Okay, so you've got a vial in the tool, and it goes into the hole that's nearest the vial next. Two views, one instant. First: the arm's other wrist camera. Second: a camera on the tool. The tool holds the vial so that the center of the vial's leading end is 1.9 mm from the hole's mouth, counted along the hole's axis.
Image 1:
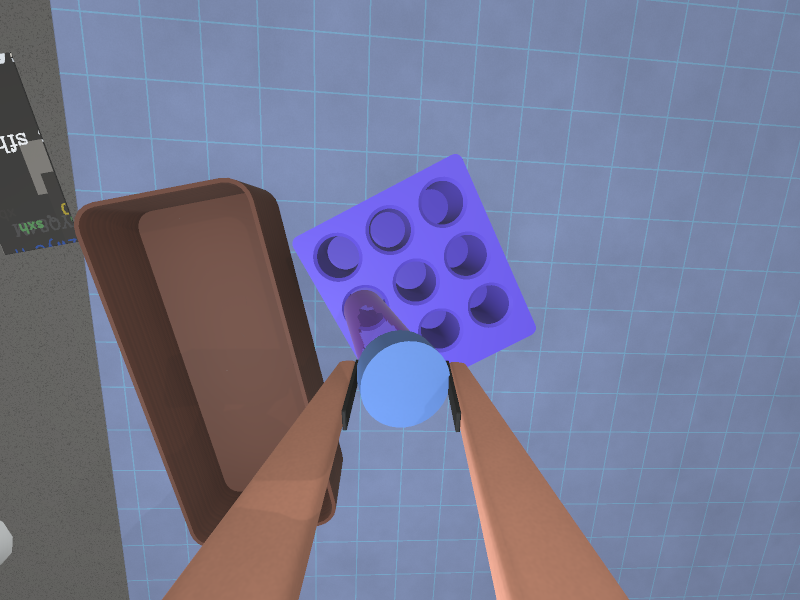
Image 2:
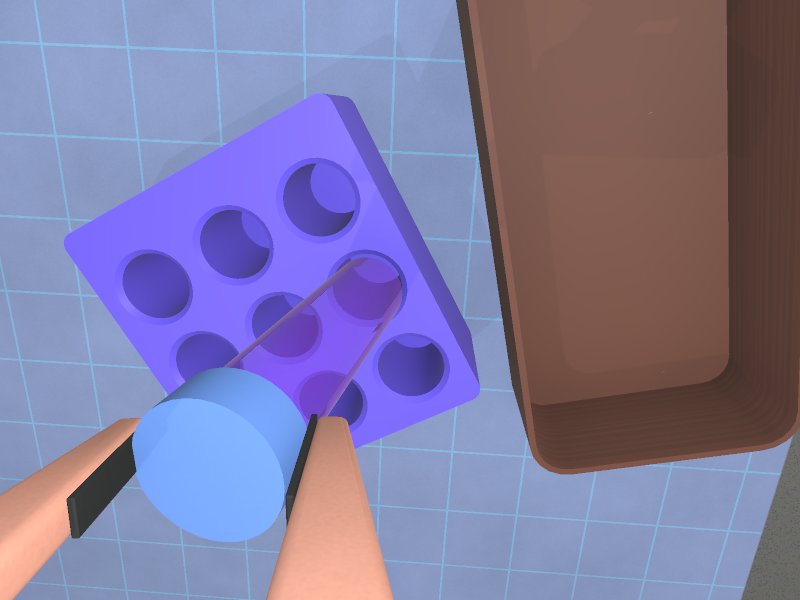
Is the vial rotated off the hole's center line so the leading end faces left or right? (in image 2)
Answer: right

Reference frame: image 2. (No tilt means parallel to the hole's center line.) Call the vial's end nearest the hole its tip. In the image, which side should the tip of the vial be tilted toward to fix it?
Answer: Left

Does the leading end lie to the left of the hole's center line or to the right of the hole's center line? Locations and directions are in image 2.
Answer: right

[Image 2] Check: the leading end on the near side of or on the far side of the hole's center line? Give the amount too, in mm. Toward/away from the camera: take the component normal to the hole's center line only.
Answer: near side, 0.6 mm

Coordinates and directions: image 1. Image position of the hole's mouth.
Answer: (365,308)

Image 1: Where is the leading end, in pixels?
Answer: (363,309)

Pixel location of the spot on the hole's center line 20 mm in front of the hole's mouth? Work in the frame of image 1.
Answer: (364,316)

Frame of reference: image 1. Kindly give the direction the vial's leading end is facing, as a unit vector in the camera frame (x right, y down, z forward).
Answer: [-0.22, -0.20, 0.95]

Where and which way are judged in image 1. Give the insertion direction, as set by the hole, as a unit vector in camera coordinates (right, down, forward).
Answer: [-0.06, -0.20, 0.98]

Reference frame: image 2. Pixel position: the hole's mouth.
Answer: (366,289)

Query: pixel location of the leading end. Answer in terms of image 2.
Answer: (369,290)

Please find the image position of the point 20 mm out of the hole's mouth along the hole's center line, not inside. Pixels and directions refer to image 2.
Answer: (359,308)

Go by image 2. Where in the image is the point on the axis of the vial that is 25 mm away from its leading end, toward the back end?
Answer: (347,314)

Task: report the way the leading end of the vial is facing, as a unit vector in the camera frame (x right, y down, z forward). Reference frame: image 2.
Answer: [0.22, -0.32, 0.92]

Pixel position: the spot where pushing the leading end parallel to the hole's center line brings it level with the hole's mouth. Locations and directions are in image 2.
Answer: (369,288)

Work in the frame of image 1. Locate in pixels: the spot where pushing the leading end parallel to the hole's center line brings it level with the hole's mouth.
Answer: (364,308)

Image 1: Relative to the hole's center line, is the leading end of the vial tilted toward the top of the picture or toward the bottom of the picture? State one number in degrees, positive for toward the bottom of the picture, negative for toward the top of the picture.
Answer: 0

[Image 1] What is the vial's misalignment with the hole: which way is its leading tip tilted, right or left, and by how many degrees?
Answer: Left, 9 degrees

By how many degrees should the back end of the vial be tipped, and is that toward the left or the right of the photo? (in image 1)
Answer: 9°, toward the left.
